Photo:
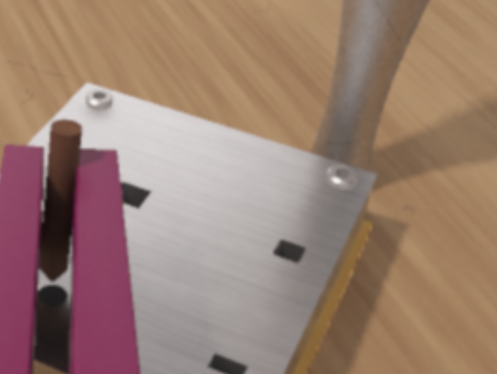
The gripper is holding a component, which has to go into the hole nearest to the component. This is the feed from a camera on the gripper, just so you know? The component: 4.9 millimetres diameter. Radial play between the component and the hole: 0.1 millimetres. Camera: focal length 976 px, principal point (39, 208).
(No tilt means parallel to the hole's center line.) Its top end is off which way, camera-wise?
Away from the camera.

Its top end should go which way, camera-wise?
Toward the camera.

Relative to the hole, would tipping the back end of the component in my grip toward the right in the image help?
No

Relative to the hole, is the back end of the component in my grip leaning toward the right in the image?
Yes

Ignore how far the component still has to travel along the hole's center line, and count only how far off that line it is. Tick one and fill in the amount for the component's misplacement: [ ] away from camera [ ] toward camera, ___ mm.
Away from camera, 2.2 mm

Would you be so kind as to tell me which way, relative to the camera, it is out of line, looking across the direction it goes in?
Away from the camera

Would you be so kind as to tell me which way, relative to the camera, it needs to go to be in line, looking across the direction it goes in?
Toward the camera
